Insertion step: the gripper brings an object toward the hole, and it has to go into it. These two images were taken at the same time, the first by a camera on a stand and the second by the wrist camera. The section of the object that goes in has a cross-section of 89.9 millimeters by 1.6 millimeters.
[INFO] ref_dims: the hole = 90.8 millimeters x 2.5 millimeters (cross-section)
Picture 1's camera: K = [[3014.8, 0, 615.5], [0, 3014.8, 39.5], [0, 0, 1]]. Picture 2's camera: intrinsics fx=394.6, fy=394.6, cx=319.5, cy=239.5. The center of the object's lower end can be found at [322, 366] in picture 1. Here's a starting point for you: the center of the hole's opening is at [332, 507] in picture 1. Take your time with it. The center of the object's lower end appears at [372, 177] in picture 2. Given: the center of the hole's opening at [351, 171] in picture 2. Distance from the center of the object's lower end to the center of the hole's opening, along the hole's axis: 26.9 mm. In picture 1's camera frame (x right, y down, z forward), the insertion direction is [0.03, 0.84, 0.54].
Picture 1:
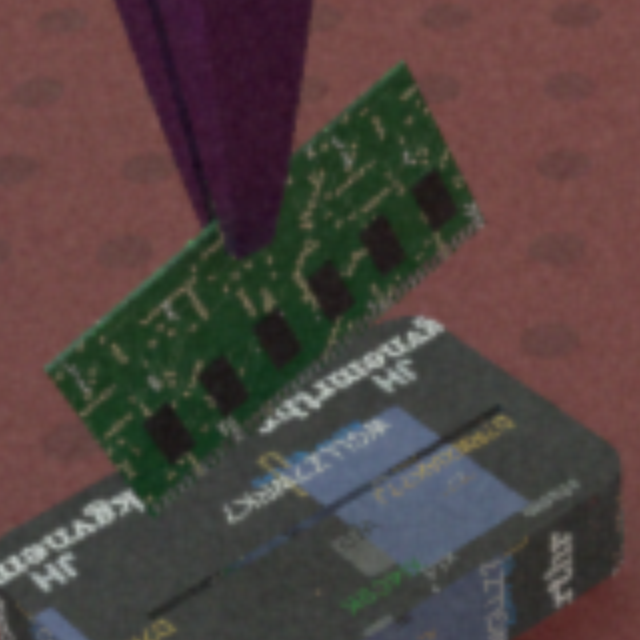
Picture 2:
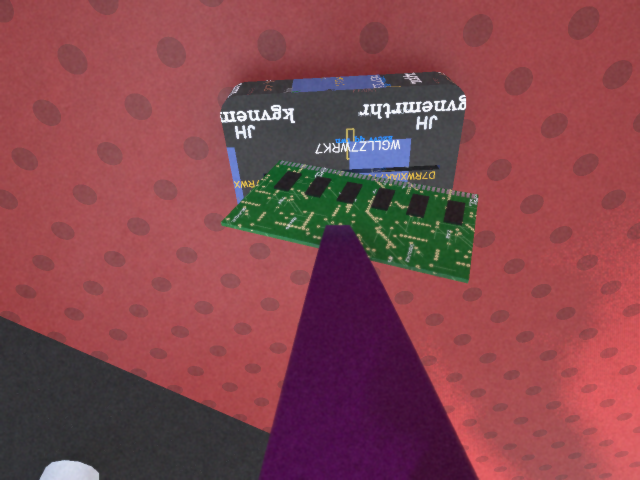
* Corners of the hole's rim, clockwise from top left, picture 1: [151, 610], [493, 406], [500, 412], [158, 617]
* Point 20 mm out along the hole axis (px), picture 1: [324, 432]
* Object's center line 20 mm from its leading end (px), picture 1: [288, 310]
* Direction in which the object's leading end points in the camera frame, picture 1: [0.26, 0.63, 0.73]
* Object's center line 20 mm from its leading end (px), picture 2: [359, 200]
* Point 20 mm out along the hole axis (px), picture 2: [353, 189]
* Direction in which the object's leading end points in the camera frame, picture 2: [0.35, -0.59, 0.73]
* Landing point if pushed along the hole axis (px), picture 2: [366, 153]
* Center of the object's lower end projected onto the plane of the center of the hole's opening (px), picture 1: [333, 468]
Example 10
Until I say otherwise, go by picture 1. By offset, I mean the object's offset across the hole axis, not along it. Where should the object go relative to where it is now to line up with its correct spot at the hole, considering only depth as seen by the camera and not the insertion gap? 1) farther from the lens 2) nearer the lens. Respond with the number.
2
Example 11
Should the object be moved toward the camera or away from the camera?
toward the camera
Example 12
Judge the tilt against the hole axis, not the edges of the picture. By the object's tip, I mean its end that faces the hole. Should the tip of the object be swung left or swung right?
It should be swung left.
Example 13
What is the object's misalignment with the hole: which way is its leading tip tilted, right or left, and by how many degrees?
Right, 15.7 degrees
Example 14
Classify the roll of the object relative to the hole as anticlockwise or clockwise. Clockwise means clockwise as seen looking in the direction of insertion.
Clockwise
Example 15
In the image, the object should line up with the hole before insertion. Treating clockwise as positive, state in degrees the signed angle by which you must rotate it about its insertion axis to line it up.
-3.1°
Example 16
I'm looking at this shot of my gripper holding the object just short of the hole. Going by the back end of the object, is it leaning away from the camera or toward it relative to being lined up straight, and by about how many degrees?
Toward the camera, 14.1°
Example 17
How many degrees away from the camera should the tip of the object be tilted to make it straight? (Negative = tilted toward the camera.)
-14.1°
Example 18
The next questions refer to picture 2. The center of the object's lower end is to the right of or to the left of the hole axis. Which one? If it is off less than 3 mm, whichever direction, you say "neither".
Right
